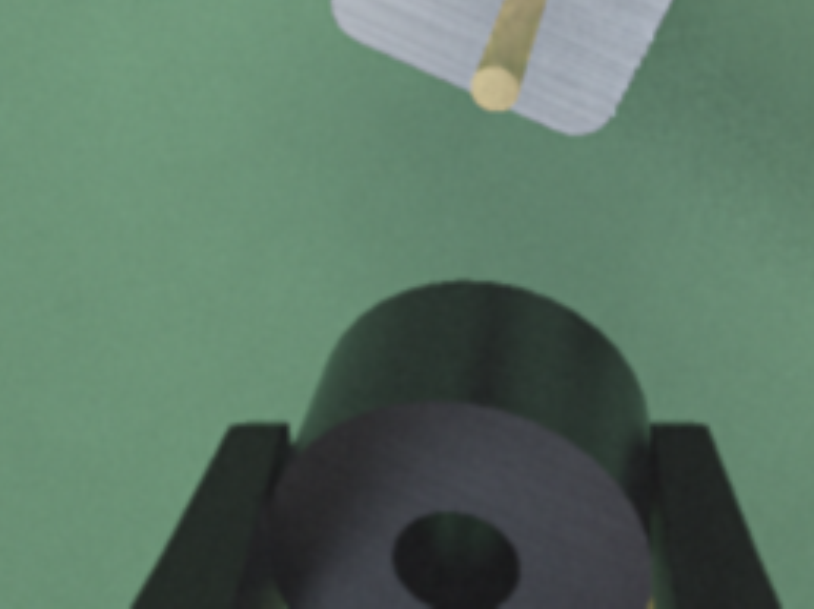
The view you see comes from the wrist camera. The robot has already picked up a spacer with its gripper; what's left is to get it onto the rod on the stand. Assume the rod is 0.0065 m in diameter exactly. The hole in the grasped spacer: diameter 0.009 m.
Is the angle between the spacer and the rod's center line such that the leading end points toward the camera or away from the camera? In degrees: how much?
away, 2°

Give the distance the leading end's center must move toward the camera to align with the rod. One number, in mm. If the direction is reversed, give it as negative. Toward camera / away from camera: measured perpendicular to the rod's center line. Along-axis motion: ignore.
-4.4

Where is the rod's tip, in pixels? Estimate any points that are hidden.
[494, 89]

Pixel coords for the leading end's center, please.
[482, 421]

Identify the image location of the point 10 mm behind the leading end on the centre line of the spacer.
[461, 532]

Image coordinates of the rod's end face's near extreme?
[500, 68]

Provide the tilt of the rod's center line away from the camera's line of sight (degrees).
31°

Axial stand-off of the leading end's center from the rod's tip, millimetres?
55.7 mm

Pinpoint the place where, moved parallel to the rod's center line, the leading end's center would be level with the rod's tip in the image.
[561, 78]

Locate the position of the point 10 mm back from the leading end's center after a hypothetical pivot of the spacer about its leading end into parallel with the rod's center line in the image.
[456, 534]

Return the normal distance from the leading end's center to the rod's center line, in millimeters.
9.1 mm
